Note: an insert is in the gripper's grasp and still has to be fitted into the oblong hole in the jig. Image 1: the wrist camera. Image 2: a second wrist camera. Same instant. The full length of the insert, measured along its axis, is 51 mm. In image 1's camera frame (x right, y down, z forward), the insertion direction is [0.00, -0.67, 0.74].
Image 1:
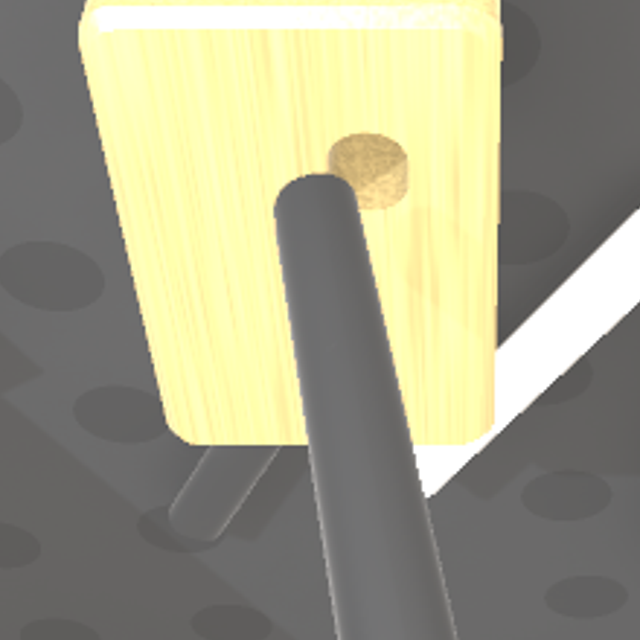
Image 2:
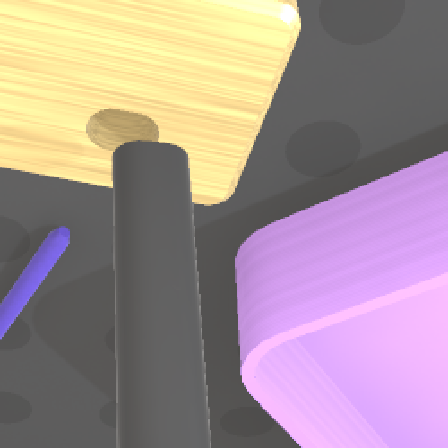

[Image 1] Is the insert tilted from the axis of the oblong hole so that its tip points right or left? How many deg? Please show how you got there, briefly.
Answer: Tip at (316, 218)
30 mm back along its center line: (381, 560)
If it were straight, that would be at (276, 605)
The difference has a component of 100.4 px right
At about 17.87 px/mm, that's 100.4 / 17.87 = 5.6 mm
Its tail end leans asin(5.6 / 30) = 11° that way, so its tip points left
=> 11° left
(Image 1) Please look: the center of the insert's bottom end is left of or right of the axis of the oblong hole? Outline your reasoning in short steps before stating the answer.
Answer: Tip at (316, 218), oblong hole at (368, 172)
Gap along the axis ≈ 7.3 mm
Pushed straight in, it lands at (323, 147)
Its miss has a component of 46.5 px left
Scale that way ≈ 13.23 px/mm
Offset = 46.5 / 13.23 = 3.5 mm
=> Left
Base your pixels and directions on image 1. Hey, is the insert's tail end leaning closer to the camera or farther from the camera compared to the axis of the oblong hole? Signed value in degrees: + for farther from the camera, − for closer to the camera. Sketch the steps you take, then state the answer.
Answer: If it were straight, the insert would be seen about 47° from end-on
It's seen about 40° from end-on
Its tail end leans 47 - 40 = 7° closer to the camera, so its tip points farther from the camera
=> -7
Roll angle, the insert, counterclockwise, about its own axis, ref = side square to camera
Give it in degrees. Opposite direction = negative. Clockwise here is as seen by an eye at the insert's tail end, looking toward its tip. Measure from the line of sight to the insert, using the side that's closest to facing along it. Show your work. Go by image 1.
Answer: Across its tip, its midline runs from (274, 223) to (357, 213)
Square to the camera, that would run from (275, 226) to (357, 210)
So it's rolled about 6° clockwise
=> -6
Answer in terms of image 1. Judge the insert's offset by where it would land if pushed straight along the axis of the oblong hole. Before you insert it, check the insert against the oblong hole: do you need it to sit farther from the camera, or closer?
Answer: Farther
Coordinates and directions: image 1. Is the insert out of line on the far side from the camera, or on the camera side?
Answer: On the camera side, 2.3 mm.
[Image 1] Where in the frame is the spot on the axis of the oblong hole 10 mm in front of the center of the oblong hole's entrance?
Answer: (361, 271)
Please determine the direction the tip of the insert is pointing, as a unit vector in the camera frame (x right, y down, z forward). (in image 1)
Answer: [-0.20, -0.57, 0.80]
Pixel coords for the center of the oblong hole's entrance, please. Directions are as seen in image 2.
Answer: (122, 132)
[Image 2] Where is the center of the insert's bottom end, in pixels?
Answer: (150, 158)
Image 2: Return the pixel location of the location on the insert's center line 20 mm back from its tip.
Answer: (158, 330)
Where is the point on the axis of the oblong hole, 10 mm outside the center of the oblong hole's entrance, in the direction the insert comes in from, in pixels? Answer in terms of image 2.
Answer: (118, 192)
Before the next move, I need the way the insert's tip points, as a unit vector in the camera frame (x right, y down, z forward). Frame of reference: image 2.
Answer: [-0.06, -0.82, 0.57]
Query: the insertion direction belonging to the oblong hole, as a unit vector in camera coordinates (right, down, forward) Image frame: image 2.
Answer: [0.00, -0.67, 0.74]
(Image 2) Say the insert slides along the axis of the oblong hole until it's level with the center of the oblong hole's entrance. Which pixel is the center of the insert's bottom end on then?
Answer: (152, 115)
